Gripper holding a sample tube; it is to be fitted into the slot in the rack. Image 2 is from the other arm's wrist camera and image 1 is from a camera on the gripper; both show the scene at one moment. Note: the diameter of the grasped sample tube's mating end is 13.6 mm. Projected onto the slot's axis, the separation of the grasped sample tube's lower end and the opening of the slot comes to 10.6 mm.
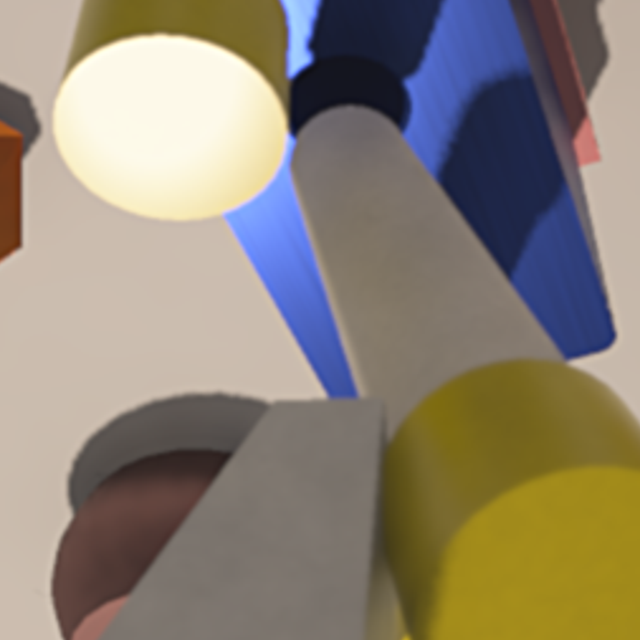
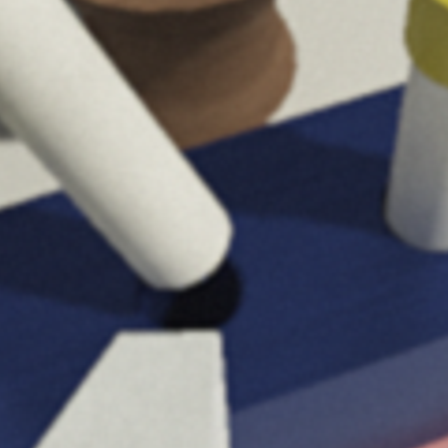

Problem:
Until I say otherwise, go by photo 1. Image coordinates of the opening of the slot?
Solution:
[346, 108]

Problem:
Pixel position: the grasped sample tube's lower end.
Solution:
[348, 164]

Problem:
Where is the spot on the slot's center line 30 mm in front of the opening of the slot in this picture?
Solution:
[348, 282]

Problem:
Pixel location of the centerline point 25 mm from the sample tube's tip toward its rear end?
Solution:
[380, 226]

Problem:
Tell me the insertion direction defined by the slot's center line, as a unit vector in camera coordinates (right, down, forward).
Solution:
[-0.08, -0.66, 0.74]

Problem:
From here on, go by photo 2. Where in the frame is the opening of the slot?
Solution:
[189, 286]

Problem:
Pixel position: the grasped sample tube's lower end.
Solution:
[186, 247]

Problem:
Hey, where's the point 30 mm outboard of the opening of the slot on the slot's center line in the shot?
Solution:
[178, 167]

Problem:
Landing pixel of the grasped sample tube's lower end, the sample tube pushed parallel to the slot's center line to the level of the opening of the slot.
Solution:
[189, 285]

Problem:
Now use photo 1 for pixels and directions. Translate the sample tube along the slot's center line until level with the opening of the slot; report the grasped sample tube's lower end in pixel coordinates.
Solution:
[347, 109]

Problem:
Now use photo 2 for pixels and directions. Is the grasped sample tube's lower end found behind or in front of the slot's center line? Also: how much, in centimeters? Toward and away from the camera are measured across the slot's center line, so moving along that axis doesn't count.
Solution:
0.02 cm behind

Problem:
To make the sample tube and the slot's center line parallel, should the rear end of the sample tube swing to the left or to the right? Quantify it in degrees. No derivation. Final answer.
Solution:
23.5° right

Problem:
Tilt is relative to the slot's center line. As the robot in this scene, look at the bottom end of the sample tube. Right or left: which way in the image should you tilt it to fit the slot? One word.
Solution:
left

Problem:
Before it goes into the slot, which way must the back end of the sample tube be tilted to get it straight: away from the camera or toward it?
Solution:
The back end must be tilted 9.6° toward the camera.

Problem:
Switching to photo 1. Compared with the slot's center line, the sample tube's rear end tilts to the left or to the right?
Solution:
right

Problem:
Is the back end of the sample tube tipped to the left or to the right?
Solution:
right

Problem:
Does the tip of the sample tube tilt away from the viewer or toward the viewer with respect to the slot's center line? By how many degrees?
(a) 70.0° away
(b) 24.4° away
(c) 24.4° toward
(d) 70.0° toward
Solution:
b

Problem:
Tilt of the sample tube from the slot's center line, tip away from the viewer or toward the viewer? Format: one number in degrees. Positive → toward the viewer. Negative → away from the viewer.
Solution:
-24.4
